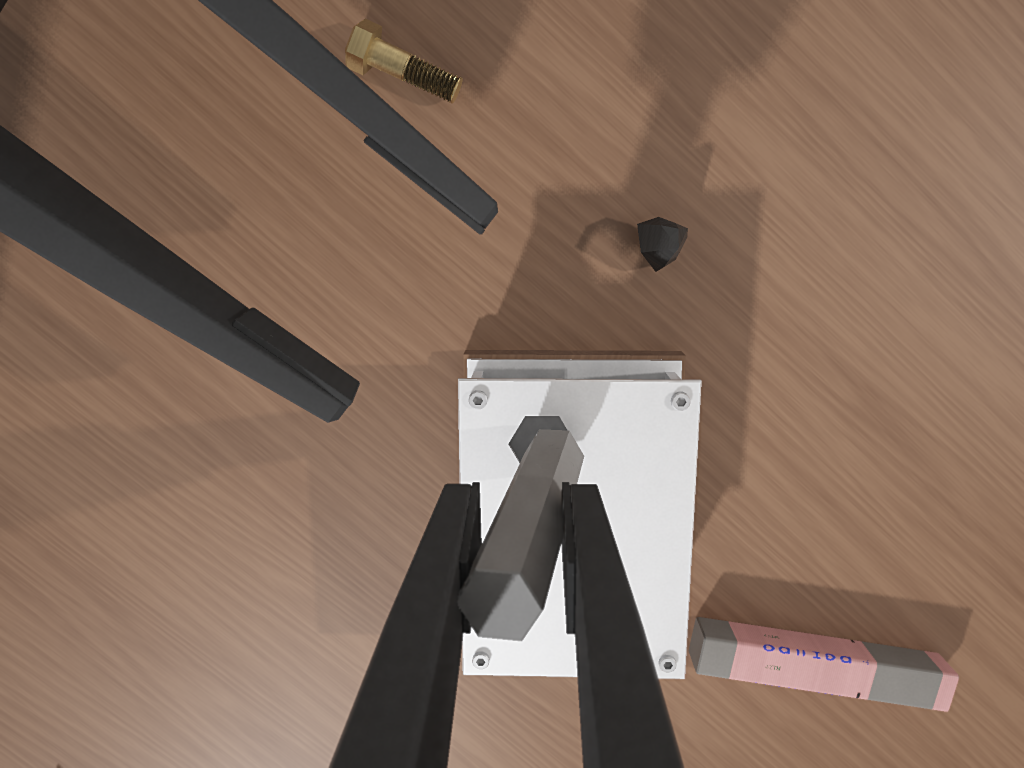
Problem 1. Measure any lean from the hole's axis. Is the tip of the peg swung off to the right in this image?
Yes.

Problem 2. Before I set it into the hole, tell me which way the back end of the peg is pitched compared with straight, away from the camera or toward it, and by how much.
Away from the camera by 3°

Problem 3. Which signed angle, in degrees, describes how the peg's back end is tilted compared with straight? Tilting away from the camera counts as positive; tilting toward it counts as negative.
+3°

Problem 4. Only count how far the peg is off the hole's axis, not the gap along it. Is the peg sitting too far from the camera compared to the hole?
Yes

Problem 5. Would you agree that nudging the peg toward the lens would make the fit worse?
No

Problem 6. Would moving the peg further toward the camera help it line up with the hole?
Yes

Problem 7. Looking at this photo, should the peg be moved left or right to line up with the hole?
It should be moved left.
